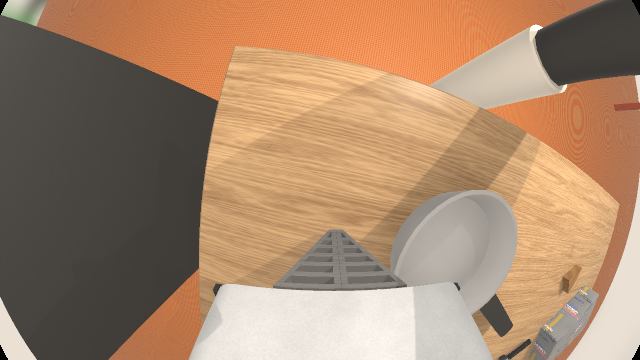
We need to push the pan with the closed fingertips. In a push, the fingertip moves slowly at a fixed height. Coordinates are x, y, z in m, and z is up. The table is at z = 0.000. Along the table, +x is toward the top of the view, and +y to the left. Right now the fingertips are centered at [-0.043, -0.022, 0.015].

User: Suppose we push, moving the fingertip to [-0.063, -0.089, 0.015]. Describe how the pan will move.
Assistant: It slides along with almost no turn.

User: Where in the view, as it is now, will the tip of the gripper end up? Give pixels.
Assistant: [414, 254]

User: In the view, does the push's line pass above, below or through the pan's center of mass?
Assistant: Through it

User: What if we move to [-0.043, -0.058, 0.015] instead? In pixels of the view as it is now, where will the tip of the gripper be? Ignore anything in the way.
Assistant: [381, 233]
